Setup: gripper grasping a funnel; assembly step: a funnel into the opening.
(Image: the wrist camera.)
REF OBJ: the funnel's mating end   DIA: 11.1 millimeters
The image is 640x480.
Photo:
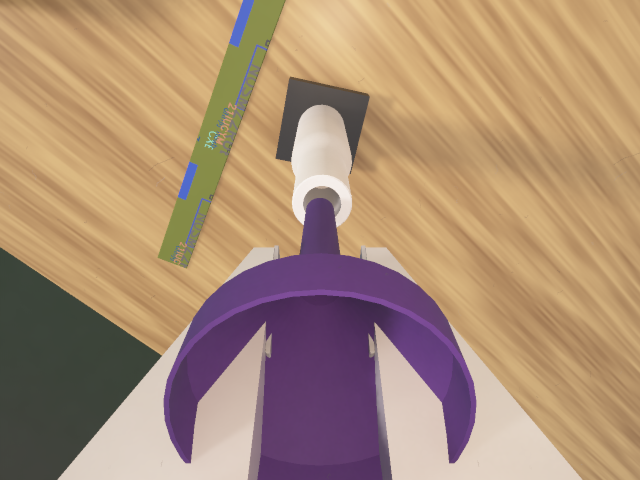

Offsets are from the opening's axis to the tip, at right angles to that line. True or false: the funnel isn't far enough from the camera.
False
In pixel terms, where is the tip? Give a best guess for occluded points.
(319, 211)
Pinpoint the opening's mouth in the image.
(322, 204)
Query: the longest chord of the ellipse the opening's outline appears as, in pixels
38 px
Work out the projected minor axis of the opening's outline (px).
35 px
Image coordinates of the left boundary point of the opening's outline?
(303, 204)
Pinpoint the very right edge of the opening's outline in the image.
(341, 204)
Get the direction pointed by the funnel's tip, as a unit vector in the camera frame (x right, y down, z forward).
[0.00, -0.43, 0.90]
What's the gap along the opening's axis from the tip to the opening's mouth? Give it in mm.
2.2 mm
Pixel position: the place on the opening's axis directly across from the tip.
(322, 206)
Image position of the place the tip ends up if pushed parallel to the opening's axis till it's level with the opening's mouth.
(319, 208)
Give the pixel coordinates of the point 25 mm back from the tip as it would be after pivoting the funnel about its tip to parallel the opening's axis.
(319, 246)
